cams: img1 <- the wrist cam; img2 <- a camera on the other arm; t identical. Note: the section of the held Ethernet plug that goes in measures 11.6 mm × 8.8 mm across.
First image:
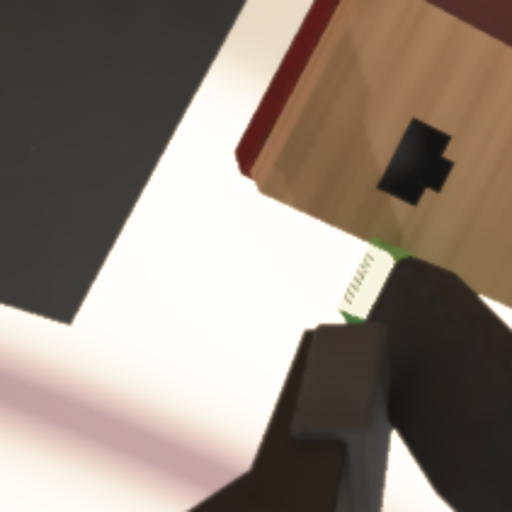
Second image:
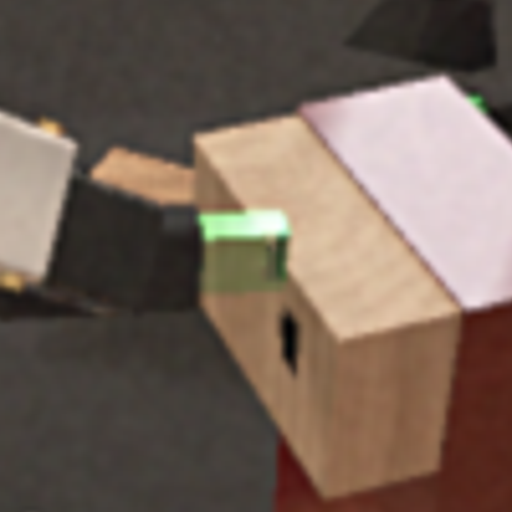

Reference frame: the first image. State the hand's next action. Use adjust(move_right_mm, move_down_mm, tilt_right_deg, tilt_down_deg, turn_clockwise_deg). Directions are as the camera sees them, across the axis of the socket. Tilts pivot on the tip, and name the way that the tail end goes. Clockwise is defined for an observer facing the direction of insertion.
adjust(6.5, -17.1, -8, -8, 1)

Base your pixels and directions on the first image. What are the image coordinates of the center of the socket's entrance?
[414, 162]

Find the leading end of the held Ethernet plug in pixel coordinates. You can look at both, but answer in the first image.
[373, 279]

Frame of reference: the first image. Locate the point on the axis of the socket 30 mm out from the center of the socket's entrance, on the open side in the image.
[461, 193]

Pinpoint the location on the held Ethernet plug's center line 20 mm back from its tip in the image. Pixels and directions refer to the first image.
[417, 333]

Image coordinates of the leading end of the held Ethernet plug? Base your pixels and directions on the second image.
[284, 251]

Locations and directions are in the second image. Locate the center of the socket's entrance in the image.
[290, 341]

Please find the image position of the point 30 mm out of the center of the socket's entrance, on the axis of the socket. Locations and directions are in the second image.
[131, 379]

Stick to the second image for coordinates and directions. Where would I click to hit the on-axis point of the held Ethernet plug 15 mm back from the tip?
[197, 256]

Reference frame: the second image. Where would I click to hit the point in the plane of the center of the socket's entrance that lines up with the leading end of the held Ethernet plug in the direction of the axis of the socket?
[290, 250]

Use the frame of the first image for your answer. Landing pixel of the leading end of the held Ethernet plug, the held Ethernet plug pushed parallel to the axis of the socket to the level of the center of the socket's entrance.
[372, 277]

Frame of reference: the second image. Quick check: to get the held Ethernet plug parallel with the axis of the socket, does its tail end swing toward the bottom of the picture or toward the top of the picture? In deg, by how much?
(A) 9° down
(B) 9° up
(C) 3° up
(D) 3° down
A

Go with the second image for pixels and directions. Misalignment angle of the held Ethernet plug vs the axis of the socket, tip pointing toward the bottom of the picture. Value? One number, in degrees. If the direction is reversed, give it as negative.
9
